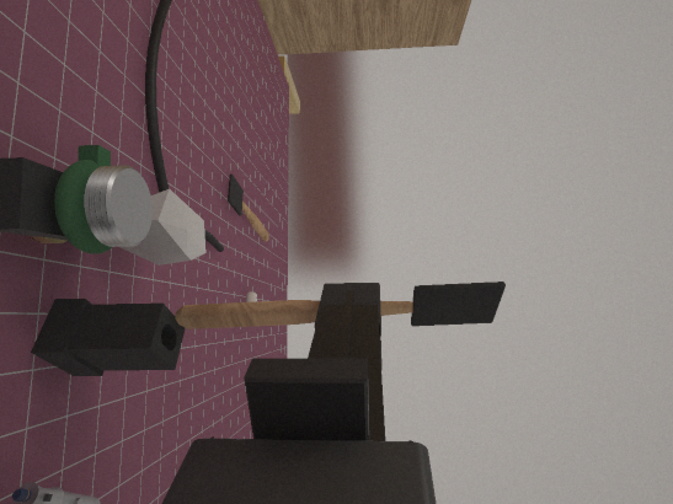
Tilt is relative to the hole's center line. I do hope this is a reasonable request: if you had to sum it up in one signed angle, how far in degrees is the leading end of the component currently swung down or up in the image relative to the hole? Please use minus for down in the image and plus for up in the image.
-2°
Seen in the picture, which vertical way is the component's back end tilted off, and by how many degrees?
Up, 2°
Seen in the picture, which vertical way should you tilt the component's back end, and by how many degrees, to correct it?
Down, 2°
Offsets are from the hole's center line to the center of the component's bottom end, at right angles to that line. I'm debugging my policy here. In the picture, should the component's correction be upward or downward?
Downward
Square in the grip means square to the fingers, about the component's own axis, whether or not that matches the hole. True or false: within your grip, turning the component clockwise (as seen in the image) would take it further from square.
False
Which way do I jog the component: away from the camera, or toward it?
toward
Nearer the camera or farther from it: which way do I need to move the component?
Nearer the camera.
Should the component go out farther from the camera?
No
